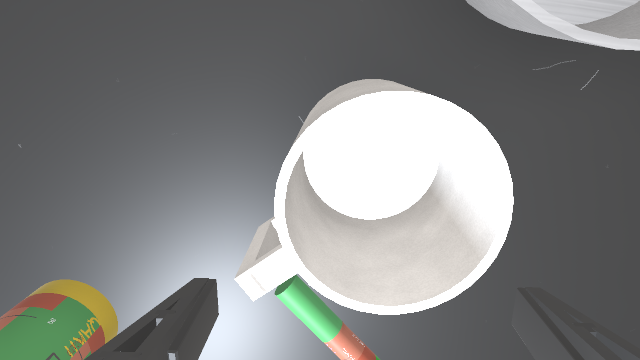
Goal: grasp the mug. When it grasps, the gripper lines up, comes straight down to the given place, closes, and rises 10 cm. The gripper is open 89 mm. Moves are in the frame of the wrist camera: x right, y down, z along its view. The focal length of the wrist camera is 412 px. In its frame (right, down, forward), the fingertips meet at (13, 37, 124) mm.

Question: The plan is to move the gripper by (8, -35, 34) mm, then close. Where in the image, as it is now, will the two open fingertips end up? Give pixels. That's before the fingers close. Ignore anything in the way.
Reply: (259, 182) and (491, 186)

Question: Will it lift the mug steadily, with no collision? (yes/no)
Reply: yes
